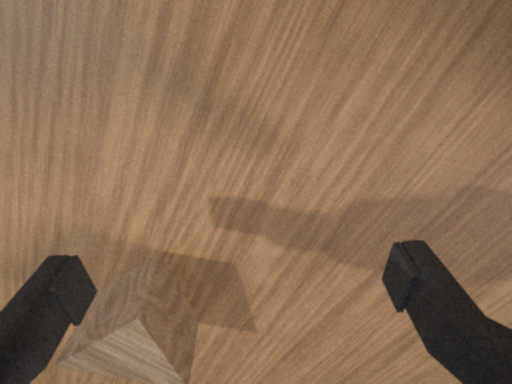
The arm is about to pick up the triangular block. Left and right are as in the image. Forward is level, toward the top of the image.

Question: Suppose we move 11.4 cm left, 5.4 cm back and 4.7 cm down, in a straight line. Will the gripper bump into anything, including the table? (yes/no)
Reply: yes
